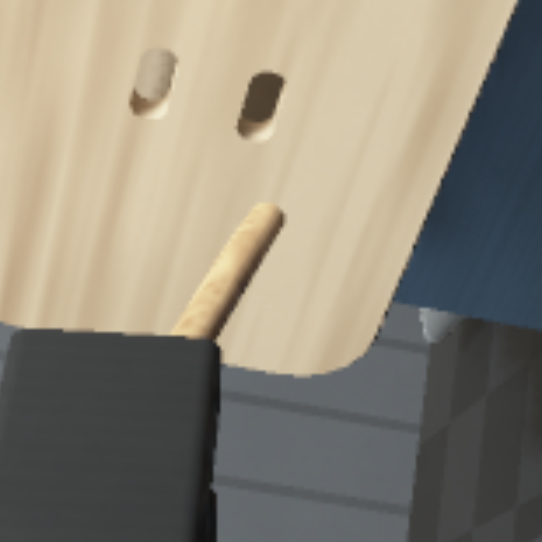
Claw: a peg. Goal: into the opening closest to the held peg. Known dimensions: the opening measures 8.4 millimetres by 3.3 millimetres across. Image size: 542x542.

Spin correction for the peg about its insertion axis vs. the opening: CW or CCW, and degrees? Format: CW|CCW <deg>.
CCW 14

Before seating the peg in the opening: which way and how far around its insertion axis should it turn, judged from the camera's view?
counterclockwise 14°

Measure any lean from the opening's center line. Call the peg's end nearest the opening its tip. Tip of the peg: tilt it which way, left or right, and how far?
18° to the left

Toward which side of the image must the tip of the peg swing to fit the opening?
Left

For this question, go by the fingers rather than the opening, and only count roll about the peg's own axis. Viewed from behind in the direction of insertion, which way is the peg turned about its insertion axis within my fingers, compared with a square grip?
Clockwise

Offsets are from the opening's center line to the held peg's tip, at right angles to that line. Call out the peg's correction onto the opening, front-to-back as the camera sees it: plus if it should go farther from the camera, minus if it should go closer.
-1.4 mm

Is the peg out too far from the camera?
Yes

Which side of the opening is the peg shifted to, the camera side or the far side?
The far side, 1.4 mm.
